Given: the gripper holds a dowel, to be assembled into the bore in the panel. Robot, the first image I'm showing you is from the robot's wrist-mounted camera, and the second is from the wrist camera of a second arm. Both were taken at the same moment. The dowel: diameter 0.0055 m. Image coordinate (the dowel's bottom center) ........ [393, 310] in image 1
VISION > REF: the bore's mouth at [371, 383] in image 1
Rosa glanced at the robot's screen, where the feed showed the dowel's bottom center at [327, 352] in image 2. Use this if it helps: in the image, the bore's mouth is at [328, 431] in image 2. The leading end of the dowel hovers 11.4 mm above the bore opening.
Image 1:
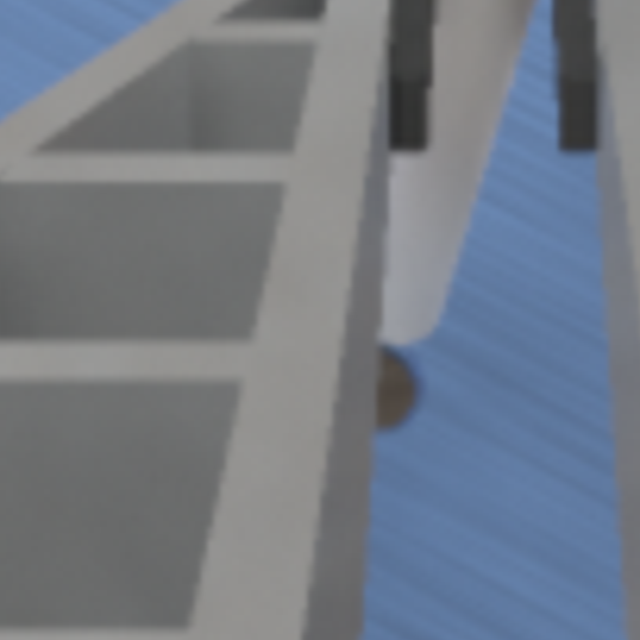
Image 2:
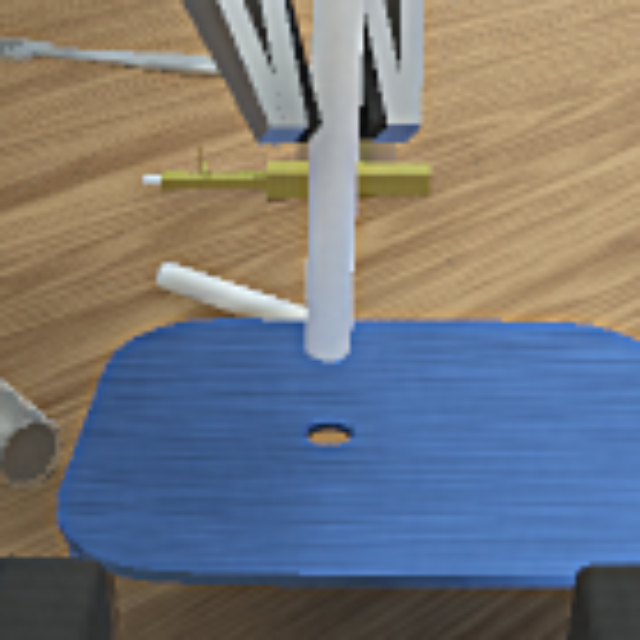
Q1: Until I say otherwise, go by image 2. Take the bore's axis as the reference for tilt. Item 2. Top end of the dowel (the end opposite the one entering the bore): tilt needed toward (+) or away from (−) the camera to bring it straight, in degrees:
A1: -9°
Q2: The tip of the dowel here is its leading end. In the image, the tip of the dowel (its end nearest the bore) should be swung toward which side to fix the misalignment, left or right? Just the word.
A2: right
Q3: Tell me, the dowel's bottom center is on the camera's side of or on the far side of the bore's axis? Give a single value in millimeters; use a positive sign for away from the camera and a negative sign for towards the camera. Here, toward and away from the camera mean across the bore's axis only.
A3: +0.1
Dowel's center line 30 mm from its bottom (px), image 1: [480, 5]
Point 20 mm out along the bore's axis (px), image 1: [410, 250]
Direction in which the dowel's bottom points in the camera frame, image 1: [-0.17, 0.69, 0.70]
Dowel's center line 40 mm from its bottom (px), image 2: [336, 58]
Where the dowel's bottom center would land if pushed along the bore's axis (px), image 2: [328, 430]
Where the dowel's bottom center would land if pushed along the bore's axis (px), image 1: [371, 384]
